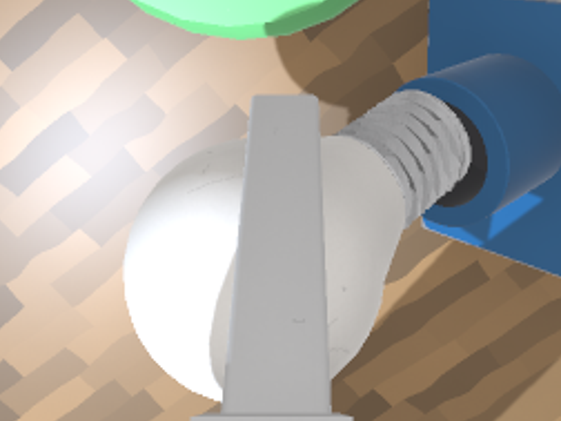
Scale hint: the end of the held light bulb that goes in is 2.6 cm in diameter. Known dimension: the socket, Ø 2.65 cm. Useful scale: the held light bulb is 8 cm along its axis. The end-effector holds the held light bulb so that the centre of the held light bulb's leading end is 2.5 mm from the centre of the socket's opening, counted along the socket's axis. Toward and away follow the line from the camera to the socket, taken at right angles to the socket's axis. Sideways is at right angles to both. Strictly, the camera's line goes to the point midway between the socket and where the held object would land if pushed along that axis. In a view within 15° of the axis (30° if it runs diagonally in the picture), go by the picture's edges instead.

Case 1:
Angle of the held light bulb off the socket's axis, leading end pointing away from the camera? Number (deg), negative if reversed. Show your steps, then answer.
Leading end at x=426, y=137
50 mm back along its center line: x=277, y=250
If it were straight, that would be at x=273, y=204
The difference has a component of 18.8 px further from the camera
At about 3.25 px/mm, that's 18.8 / 3.25 = 5.8 mm
Its back end leans asin(5.8 / 50) = 7° that way, so its leading end points nearer to the camera
=> -7
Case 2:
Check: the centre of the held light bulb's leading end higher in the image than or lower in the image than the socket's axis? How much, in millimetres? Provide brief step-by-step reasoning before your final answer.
Leading end at x=426, y=137, socket at x=438, y=153
Gap along the axis ≈ 2.5 mm
Pushed straight in, it lands at x=432, y=134
Its miss has a component of 19.3 px toward the top of the picture
Scale that way ≈ 4.26 px/mm
Offset = 19.3 / 4.26 = 4.5 mm
=> 4.5 mm higher
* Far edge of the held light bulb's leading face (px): x=395, y=151
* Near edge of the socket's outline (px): x=480, y=134
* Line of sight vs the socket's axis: 38 deg
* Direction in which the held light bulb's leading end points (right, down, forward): [0.68, -0.40, 0.61]
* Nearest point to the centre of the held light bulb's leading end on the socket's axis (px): x=432, y=156
